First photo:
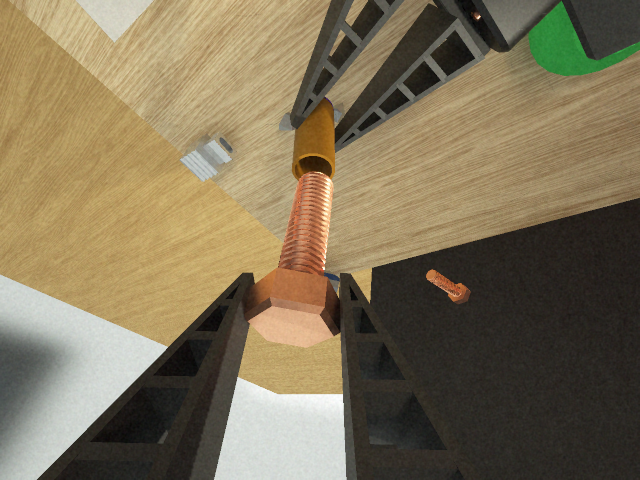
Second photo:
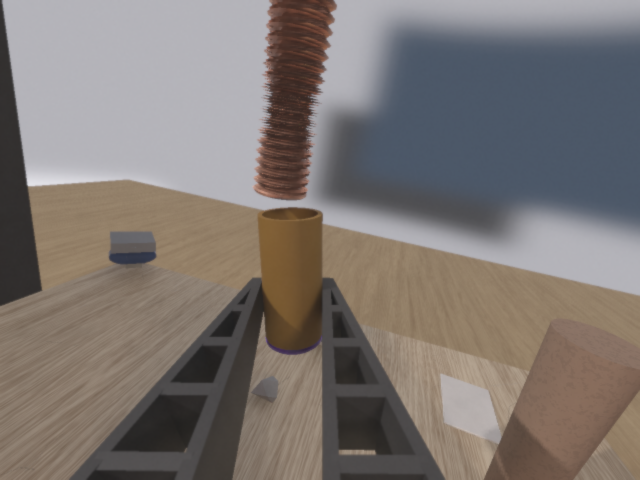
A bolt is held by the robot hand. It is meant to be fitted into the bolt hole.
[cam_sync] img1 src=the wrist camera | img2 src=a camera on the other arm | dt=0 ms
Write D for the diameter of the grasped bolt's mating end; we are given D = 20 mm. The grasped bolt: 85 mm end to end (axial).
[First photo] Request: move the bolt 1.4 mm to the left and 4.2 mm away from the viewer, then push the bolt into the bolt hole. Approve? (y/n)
No. That move goes the wrong way. Swing the bolt's back end 5° to the right and 10° away from the viewer, pivoting on its tip. Shift the bolt 1.4 mm to the left and 4.2 mm toward the viewer. Then slide it straight in.
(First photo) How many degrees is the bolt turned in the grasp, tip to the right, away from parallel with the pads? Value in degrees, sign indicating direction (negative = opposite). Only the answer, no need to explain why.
4
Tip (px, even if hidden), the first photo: (315, 185)
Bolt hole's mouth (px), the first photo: (313, 170)
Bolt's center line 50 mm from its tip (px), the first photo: (303, 255)
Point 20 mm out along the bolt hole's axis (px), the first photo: (312, 198)
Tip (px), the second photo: (280, 192)
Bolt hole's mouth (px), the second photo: (290, 213)
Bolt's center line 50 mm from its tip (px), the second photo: (299, 28)
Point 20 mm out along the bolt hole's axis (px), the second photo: (288, 155)
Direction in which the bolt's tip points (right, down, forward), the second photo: [-0.17, 0.90, 0.40]
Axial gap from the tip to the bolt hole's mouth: 7.0 mm
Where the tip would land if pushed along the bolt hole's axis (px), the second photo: (280, 212)
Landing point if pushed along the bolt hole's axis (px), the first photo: (315, 176)
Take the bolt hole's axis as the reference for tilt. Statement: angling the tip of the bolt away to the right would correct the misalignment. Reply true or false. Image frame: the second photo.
true
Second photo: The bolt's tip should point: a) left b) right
b
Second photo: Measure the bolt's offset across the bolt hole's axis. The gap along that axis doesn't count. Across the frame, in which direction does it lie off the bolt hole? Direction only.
left
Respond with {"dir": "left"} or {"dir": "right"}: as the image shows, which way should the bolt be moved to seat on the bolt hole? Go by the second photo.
{"dir": "right"}
